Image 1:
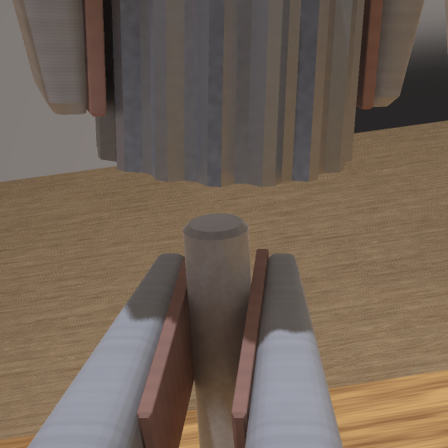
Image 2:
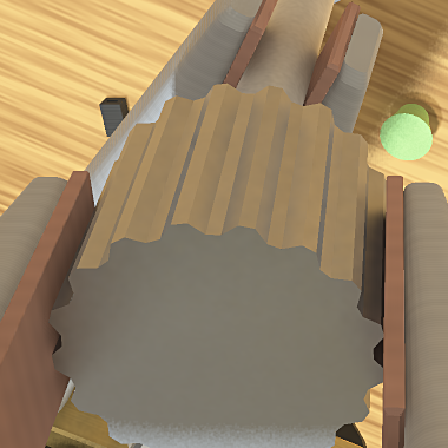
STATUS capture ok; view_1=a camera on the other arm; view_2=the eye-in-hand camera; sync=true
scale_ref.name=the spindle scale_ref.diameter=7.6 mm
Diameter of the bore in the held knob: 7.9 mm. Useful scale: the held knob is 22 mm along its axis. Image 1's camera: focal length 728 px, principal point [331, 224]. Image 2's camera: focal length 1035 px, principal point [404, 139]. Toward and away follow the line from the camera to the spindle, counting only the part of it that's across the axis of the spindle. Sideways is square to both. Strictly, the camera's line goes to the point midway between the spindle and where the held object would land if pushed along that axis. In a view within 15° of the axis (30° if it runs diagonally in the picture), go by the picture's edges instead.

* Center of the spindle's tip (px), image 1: [215, 222]
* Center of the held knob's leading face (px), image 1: [227, 149]
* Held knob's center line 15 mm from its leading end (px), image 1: [230, 7]
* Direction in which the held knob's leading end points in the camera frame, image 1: [-0.07, 0.94, 0.34]
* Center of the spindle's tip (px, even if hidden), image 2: [256, 134]
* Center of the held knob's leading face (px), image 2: [250, 204]
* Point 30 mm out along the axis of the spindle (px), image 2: [187, 322]
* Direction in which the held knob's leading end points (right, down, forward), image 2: [-0.01, -0.53, 0.85]
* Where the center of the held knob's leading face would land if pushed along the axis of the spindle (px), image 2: [267, 155]
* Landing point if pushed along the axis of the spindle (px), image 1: [231, 228]
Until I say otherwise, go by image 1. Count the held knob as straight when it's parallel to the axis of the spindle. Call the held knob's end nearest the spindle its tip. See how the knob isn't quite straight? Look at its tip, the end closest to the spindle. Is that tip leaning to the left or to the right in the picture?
Left
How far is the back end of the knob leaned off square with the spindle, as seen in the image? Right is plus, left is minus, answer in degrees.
4°
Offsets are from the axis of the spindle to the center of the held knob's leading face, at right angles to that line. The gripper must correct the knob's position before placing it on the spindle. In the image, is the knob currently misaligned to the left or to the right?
To the right
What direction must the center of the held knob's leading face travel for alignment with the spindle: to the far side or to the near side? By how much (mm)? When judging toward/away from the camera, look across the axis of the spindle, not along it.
Far side, 2.2 mm
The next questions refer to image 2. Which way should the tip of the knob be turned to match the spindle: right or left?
Right
